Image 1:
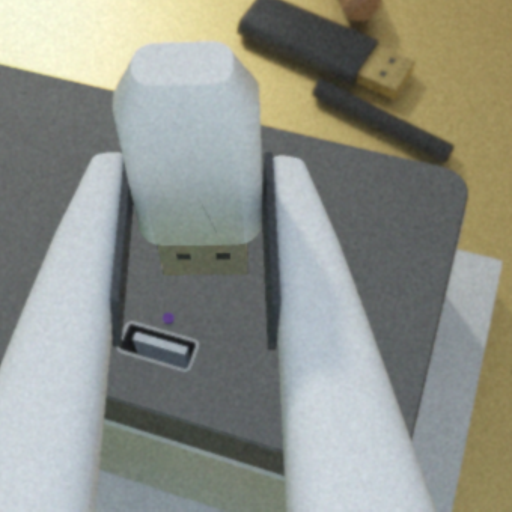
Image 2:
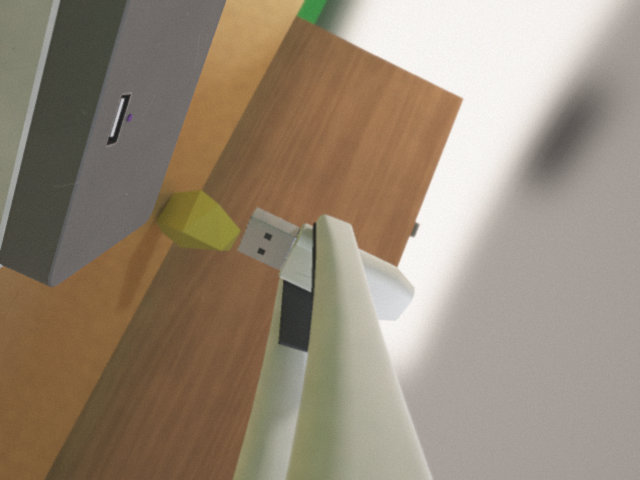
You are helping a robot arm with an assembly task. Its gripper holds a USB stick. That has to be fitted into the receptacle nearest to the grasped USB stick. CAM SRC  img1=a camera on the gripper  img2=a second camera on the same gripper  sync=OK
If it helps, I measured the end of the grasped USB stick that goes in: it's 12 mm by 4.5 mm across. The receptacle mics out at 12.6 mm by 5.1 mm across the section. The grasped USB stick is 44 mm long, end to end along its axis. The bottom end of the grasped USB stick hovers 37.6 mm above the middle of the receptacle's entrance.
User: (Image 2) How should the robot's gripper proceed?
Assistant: Roll the USB stick 18° clockwise, as seen from its back end. Move the USB stick 1.1 cm up in the image and 0.4 cm towards the camera. Then guide it straight in.
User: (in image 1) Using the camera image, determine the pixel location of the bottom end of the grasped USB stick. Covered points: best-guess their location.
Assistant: (206, 261)
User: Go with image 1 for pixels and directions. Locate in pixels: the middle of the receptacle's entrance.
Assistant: (157, 346)
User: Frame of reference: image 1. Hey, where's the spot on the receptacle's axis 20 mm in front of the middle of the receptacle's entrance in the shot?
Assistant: (143, 295)
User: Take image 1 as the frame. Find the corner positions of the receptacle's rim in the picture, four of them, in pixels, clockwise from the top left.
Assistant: (129, 323), (197, 342), (187, 369), (118, 349)
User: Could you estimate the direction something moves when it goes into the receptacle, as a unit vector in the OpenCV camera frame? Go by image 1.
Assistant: [0.07, 0.55, 0.83]
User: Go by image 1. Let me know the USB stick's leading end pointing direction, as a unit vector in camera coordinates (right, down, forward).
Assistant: [0.05, 0.56, 0.83]
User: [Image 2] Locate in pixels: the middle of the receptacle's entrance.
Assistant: (118, 119)
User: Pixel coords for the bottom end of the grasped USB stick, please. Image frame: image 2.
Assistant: (246, 228)
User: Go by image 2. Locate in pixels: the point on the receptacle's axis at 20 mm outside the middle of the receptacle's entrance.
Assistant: (196, 156)
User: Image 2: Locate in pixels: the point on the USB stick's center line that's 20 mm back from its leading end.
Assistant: (319, 263)
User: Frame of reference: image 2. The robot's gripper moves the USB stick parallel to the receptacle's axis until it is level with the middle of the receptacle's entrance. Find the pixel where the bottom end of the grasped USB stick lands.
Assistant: (105, 163)
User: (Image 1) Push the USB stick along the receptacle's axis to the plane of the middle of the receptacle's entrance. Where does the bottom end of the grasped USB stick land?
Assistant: (221, 363)
